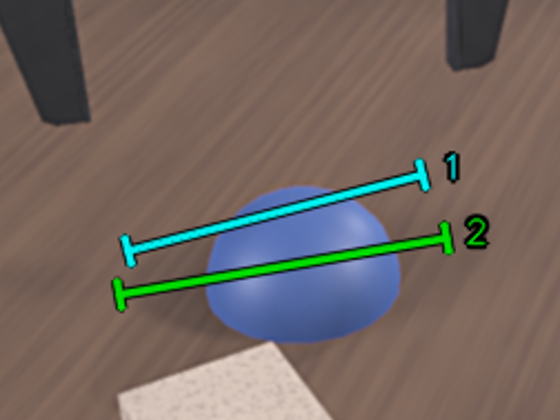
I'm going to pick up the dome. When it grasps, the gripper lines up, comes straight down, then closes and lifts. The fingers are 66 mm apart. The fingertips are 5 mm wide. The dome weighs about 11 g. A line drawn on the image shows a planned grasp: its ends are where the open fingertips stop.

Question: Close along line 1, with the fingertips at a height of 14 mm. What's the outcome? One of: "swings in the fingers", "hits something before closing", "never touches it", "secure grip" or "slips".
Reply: slips
